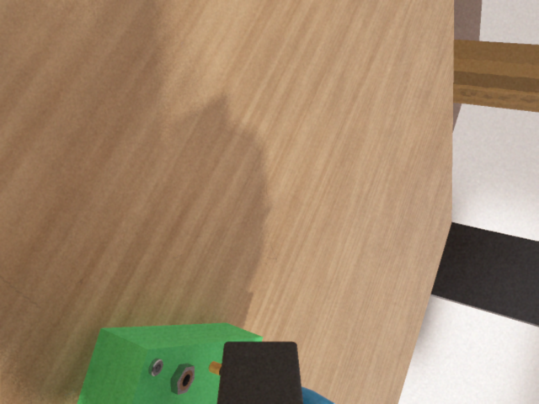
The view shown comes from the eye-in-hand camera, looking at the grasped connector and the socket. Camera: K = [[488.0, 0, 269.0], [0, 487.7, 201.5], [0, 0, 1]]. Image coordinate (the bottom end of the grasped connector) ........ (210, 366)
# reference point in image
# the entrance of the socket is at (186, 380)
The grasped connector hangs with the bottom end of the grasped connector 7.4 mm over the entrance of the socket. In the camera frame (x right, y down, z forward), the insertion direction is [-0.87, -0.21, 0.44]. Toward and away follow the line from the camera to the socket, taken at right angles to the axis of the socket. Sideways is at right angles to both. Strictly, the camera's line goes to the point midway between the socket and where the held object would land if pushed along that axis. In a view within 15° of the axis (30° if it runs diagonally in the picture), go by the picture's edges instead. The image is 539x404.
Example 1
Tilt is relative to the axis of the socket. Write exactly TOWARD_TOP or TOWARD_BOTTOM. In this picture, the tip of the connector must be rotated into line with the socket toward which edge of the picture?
TOWARD_TOP

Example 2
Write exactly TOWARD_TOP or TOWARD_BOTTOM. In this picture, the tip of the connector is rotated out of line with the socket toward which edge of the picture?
TOWARD_BOTTOM
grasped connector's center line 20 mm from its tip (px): (266, 386)
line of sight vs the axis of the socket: 62 degrees
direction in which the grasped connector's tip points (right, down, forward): [-0.89, -0.17, 0.41]
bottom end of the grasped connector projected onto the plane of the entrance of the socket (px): (192, 357)
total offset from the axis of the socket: 7.4 mm
